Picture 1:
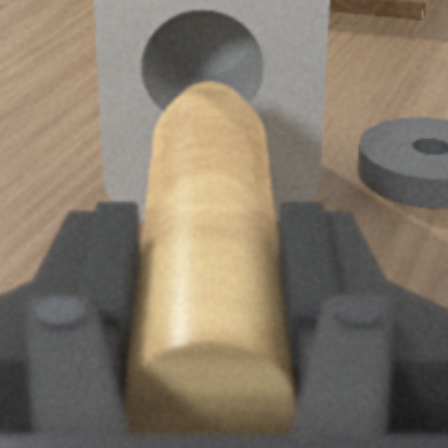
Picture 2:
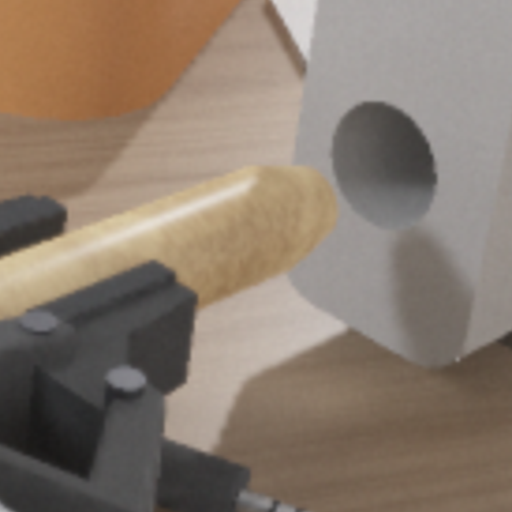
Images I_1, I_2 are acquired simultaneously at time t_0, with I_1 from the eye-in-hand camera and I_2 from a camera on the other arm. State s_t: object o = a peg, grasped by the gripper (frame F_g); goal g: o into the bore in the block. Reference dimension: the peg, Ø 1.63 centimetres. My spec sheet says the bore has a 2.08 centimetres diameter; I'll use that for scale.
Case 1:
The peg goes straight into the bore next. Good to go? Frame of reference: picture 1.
Yes. It's lined up and straight, so slide it straight in.
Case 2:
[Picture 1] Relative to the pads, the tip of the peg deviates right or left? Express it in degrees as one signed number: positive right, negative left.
0.0
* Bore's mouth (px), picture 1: (202, 68)
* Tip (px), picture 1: (209, 116)
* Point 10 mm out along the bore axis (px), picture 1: (202, 91)
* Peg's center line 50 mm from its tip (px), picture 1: (209, 297)
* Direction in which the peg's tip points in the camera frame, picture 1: [0.00, -0.46, 0.89]
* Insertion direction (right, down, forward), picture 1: [0.00, -0.46, 0.89]
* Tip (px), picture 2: (308, 202)
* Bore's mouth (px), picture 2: (382, 166)
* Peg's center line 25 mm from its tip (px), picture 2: (193, 249)
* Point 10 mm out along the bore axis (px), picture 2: (342, 182)
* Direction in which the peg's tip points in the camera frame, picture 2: [0.71, -0.25, 0.66]
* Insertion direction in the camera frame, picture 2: [0.71, -0.25, 0.66]
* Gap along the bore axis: 19.2 mm
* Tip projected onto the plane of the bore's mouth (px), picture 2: (388, 170)
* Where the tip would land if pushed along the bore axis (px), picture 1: (209, 70)
